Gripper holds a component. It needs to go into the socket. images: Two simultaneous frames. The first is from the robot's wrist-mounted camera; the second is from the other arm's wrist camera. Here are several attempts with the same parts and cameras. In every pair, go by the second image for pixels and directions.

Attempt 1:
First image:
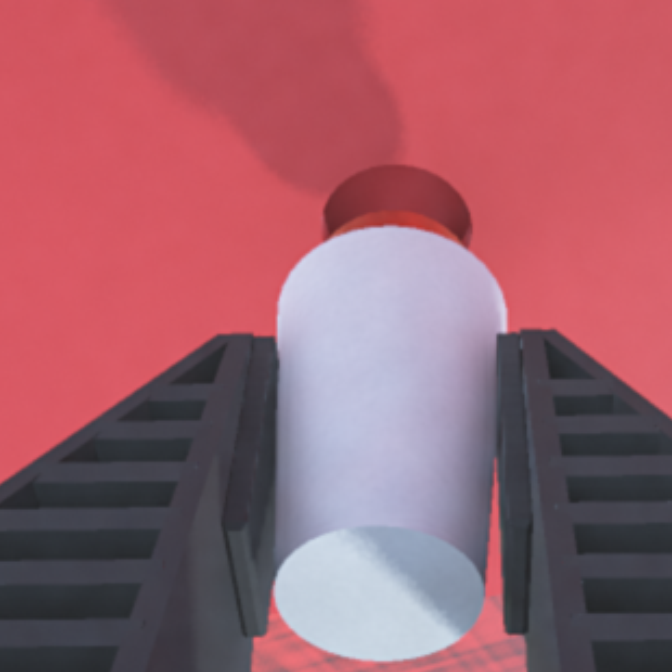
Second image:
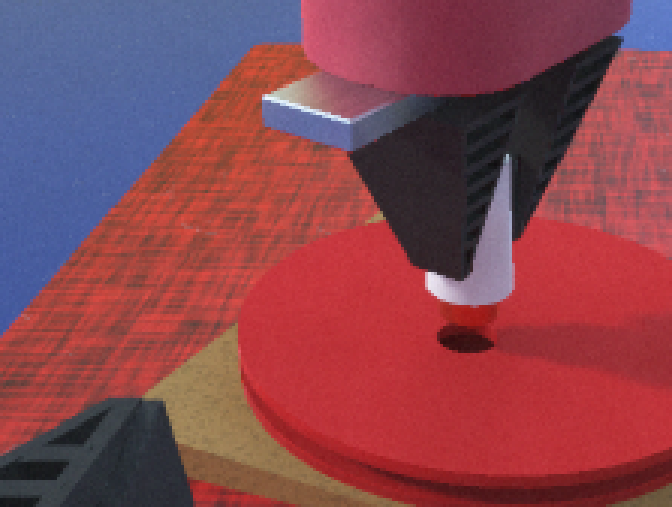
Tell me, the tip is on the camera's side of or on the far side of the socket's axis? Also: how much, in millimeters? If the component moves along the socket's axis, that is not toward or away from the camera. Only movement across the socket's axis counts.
0 mm
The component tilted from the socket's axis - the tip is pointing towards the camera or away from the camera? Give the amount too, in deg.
0°
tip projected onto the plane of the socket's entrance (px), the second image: [467, 337]
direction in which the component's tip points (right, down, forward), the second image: [-0.09, 0.81, 0.58]
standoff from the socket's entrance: 7 mm

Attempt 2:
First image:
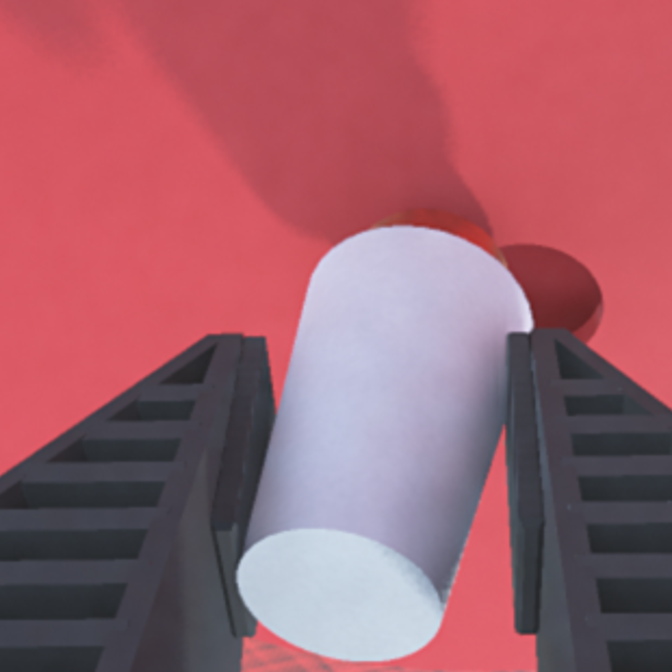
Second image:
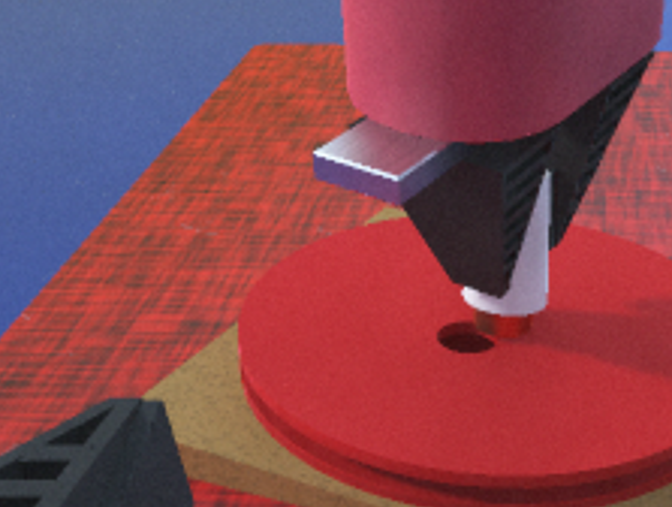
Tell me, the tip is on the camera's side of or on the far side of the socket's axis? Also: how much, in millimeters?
6 mm to the far side
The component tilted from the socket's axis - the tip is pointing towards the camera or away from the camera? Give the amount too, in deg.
5° towards
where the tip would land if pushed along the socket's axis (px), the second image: [502, 327]
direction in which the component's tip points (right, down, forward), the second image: [-0.12, 0.85, 0.51]
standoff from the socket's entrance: 1 mm

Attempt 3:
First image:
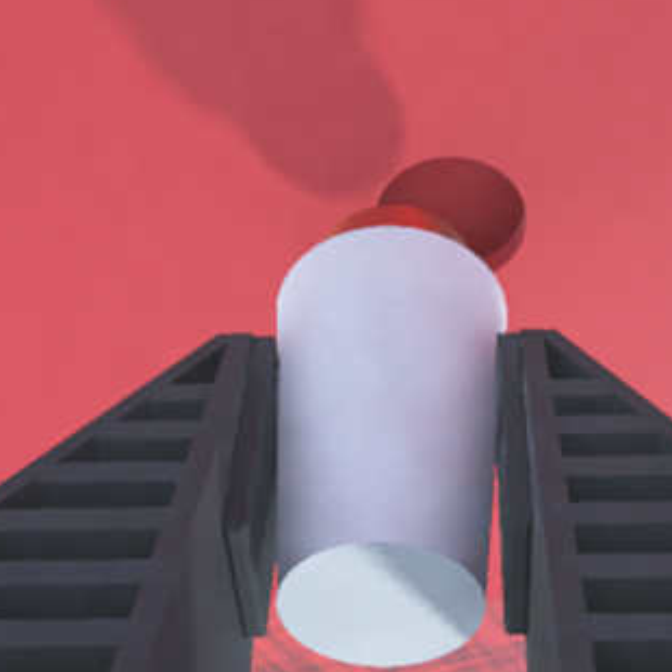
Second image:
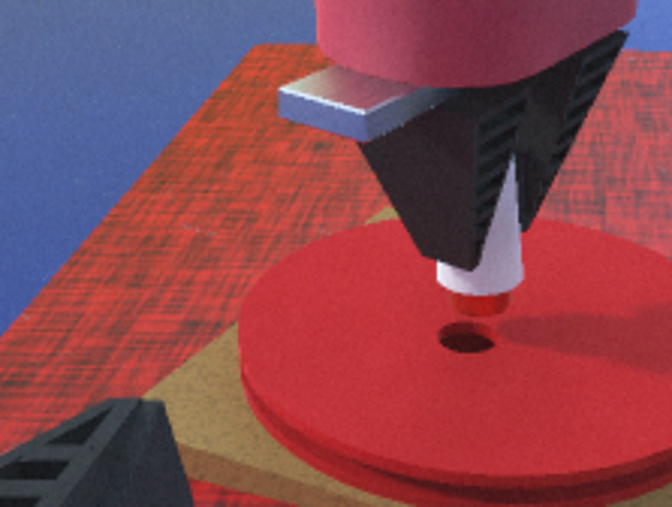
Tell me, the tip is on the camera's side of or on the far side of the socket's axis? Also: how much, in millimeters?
5 mm to the far side
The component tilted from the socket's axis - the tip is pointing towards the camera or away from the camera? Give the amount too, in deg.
1° towards
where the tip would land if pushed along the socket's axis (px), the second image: [478, 327]
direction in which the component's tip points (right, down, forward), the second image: [-0.04, 0.83, 0.56]
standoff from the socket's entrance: 7 mm
